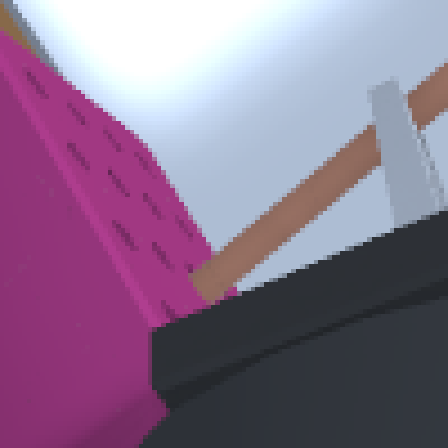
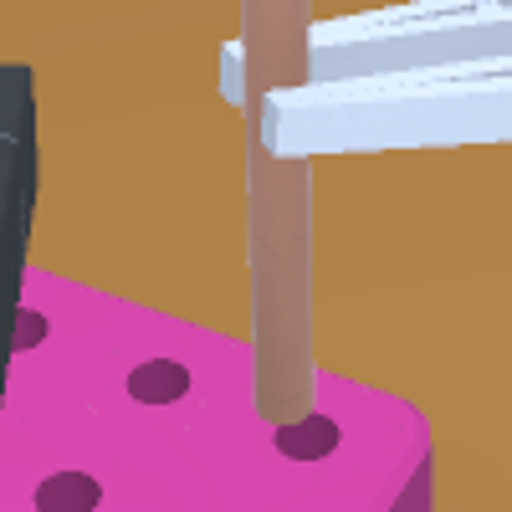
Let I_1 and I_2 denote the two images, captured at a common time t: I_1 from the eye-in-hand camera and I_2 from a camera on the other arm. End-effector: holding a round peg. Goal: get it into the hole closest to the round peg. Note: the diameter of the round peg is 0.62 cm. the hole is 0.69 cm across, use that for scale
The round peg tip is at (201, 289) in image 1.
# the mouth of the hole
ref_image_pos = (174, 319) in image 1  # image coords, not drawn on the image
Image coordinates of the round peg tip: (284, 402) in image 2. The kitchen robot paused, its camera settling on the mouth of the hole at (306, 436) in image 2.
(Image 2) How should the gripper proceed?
Swing the round peg's tail end 4 deg to the far side, pivoting on its leading end. Move the round peg 2.1 mm right and 1.1 mm to the far side. Then slide it straight in.
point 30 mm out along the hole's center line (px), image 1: (318, 216)
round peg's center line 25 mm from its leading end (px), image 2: (280, 234)
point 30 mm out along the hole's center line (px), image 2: (294, 221)
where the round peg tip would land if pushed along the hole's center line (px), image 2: (287, 445)
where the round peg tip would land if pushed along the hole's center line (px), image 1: (171, 310)
